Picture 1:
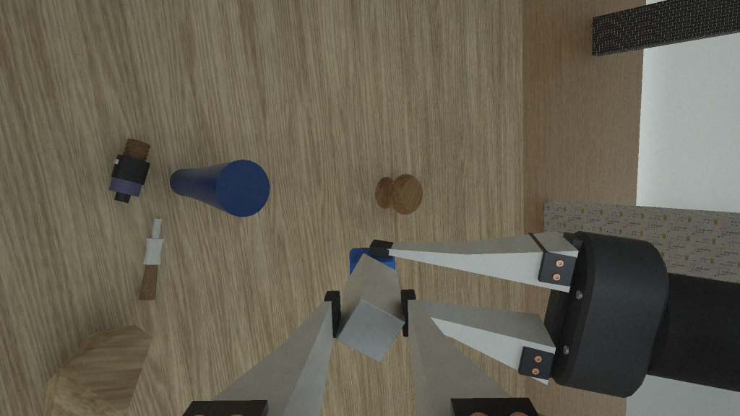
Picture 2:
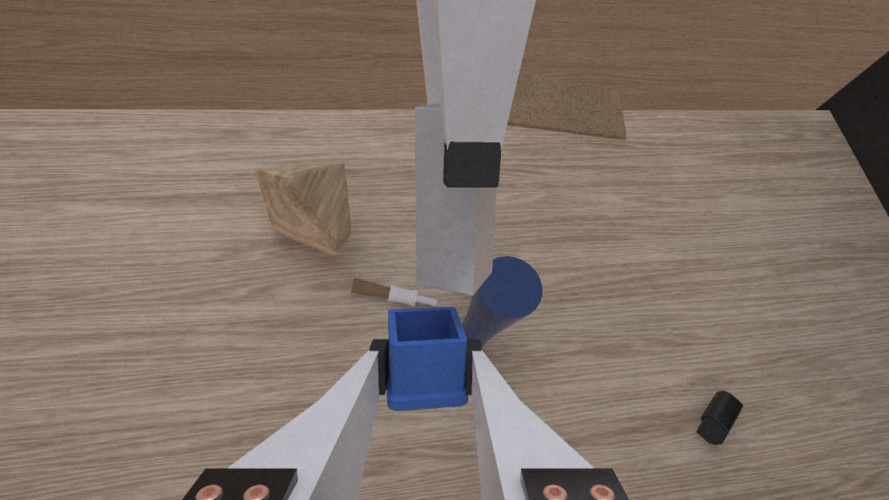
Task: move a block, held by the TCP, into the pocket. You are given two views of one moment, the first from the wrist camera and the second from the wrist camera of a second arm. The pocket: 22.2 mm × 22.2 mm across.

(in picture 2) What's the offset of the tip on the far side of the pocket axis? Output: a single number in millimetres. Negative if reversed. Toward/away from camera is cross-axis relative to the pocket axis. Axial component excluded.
2.1
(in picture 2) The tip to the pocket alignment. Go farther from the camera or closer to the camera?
Closer
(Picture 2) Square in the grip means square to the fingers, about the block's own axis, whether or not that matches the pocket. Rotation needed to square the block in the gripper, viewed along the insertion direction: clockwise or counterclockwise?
Counterclockwise
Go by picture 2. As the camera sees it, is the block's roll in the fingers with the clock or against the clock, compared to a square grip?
with the clock
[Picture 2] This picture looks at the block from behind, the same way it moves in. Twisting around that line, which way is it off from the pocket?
Clockwise.
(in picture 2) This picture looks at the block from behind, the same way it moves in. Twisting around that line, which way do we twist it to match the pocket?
Counterclockwise.
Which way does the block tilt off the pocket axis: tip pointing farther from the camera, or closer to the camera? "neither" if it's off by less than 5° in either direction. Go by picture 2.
neither
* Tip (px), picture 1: (370, 277)
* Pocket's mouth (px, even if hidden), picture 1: (372, 283)
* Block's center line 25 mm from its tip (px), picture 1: (370, 295)
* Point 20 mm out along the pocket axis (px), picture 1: (372, 296)
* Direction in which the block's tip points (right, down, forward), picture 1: [0.01, -0.21, 0.98]
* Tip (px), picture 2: (455, 278)
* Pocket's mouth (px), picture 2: (425, 324)
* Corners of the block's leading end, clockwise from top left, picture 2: (416, 284), (440, 263), (492, 272), (473, 296)
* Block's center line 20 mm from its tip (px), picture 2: (456, 227)
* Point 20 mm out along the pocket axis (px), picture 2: (426, 276)
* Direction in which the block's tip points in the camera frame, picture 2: [-0.01, 0.93, 0.37]
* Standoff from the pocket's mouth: 18.4 mm
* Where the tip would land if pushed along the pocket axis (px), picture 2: (453, 322)
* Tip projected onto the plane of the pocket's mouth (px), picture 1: (371, 266)
